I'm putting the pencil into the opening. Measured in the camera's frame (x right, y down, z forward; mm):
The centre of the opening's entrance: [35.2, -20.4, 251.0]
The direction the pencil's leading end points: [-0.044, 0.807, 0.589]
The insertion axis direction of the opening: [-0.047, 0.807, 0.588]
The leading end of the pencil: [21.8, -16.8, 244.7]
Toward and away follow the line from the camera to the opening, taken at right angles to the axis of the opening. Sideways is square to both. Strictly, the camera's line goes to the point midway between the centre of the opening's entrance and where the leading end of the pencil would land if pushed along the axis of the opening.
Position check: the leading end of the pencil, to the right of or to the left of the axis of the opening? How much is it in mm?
Left, 12 mm
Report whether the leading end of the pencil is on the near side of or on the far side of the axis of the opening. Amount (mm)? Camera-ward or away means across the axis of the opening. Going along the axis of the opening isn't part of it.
Near side, 9 mm
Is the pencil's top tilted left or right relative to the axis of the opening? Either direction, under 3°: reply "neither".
neither
